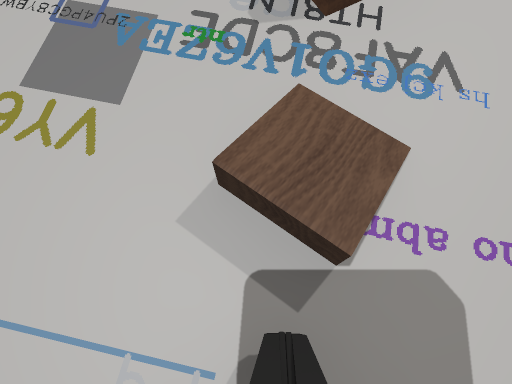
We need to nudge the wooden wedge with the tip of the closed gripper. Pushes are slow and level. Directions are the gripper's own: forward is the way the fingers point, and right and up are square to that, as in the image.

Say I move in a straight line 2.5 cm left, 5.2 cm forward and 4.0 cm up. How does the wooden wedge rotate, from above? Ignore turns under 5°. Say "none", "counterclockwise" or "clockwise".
clockwise

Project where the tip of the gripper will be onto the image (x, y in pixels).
(223, 168)

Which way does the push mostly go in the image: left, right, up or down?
up
